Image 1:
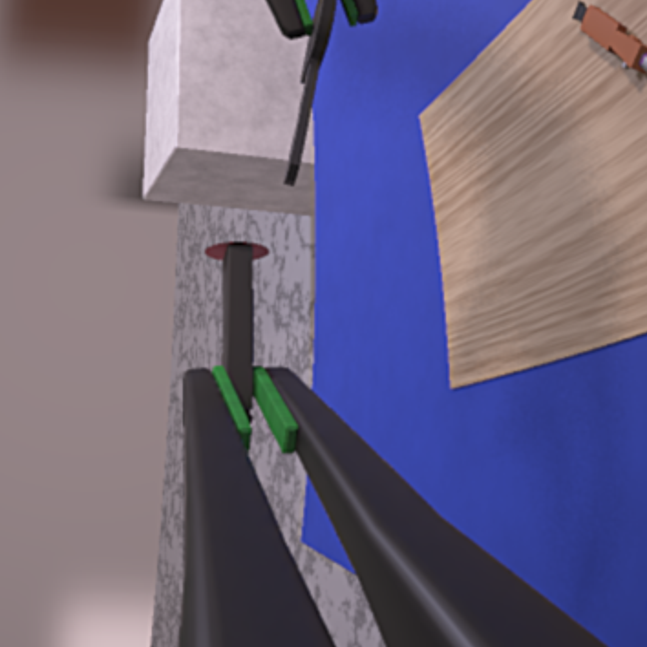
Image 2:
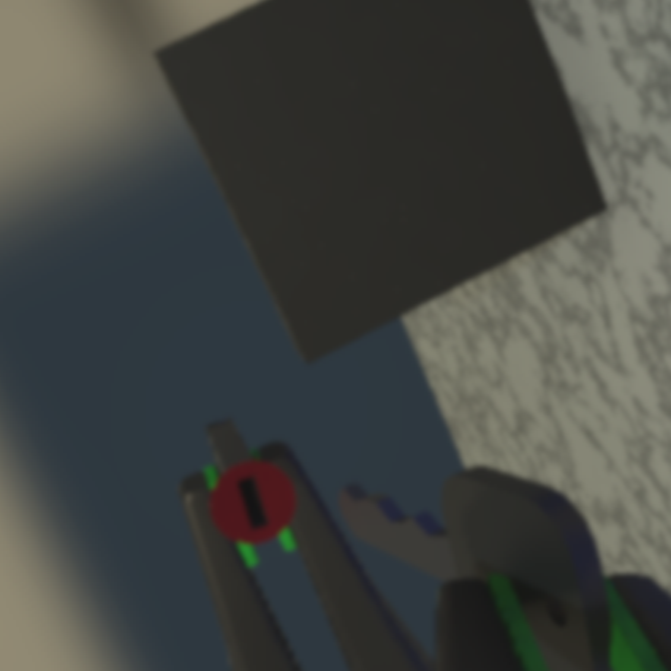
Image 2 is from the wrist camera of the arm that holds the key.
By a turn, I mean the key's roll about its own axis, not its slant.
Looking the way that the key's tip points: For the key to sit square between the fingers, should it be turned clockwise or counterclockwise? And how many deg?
16° clockwise
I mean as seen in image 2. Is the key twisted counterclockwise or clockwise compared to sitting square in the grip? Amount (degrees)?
16° counterclockwise
